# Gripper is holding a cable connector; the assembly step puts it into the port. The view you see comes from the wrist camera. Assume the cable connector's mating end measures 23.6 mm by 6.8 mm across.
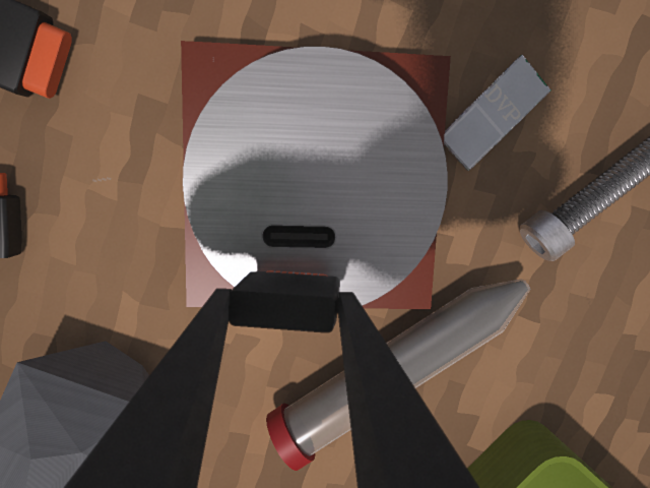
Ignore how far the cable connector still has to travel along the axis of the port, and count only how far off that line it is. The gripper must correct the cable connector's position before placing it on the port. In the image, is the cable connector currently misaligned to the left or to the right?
To the left
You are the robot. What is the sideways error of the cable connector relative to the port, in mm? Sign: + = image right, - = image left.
-1.0 mm
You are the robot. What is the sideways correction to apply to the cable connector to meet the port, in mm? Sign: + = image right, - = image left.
+1.0 mm
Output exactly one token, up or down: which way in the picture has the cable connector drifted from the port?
down
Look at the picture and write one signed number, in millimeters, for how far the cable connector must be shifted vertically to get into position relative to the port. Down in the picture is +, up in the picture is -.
-14.7 mm
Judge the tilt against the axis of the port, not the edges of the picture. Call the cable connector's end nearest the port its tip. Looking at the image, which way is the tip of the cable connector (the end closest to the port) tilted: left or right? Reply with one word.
right
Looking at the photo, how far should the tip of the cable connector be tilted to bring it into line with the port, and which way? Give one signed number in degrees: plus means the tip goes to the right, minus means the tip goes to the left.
-8.6°
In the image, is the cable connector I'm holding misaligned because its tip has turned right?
Yes
